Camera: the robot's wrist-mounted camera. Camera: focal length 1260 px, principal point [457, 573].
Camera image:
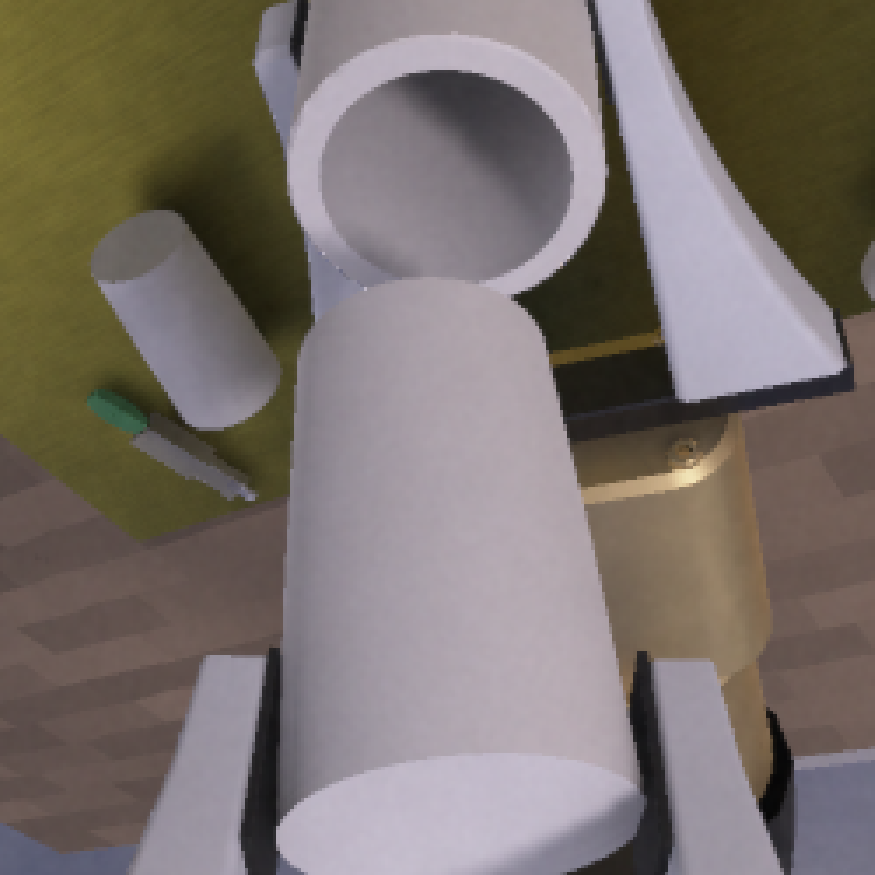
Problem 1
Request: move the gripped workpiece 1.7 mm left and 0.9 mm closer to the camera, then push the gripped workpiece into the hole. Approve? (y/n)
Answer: No. That move goes the wrong way. Swing the gripped workpiece's back end 5.3° left and 4.2° closer to the camera, pivoting on its tip. Move the gripped workpiece 1.7 mm right and 0.9 mm closer to the camera. Then guide it straight in.
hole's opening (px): [446, 186]
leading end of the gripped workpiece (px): [422, 368]
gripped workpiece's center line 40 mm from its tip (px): [458, 775]
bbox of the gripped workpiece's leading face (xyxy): [297, 277, 546, 446]
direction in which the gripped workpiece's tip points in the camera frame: [-0.08, -0.84, 0.54]

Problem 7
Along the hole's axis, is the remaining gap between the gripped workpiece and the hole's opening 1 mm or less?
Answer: no
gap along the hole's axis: 26.0 mm
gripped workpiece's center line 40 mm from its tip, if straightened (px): [408, 758]
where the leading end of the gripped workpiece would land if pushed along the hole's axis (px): [429, 192]
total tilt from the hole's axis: 6.7°
